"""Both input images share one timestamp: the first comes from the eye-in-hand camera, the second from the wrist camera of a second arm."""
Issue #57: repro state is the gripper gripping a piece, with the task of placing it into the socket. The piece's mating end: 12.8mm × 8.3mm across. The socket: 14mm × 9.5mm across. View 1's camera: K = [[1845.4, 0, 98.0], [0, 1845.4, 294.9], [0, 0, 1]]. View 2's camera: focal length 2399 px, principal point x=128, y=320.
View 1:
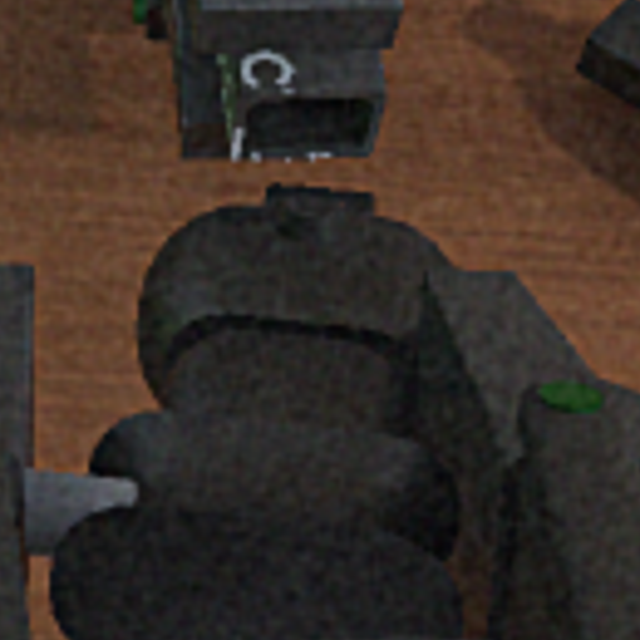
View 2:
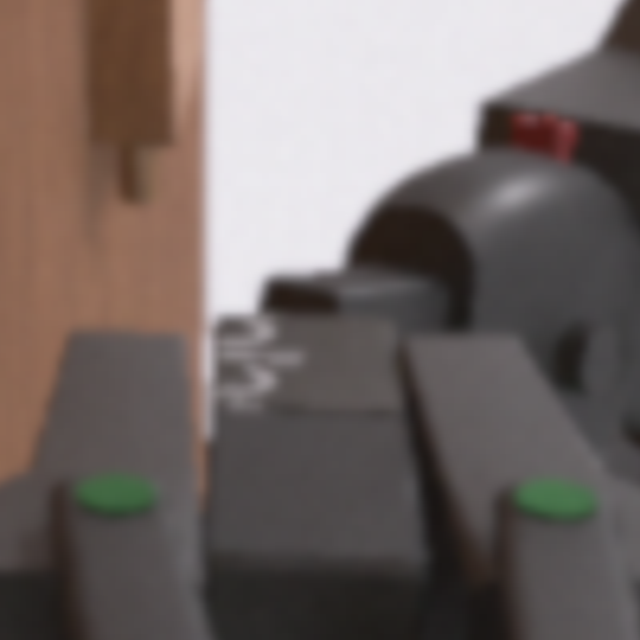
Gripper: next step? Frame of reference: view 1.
Swing the piece's tail end 6° right and 38° away from the camera, pivoting on its tip. Then slide it straight in.
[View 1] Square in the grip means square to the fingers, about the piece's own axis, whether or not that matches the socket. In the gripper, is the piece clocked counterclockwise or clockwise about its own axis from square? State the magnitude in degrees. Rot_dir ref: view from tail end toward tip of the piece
2° clockwise
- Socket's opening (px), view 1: x=307, y=126
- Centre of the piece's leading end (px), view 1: x=319, y=219
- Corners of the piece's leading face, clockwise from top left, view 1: x=269, y=182, x=375, y=192, x=368, y=256, x=264, y=245
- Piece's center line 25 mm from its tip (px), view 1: x=305, y=298
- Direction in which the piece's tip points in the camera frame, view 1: [0.17, -0.37, 0.92]
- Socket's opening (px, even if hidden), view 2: x=298, y=427
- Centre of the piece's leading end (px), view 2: x=291, y=360
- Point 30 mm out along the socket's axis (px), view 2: x=294, y=286
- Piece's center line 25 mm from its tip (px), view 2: x=453, y=339
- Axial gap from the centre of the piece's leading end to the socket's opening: 0.0132 m
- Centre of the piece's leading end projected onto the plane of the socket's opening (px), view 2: x=293, y=427
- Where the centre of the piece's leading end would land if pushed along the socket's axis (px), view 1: x=306, y=128
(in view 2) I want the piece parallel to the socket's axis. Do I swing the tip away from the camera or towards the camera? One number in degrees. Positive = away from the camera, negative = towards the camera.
18
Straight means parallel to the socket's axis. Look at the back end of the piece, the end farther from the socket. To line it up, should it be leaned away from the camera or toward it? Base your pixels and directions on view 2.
Toward it
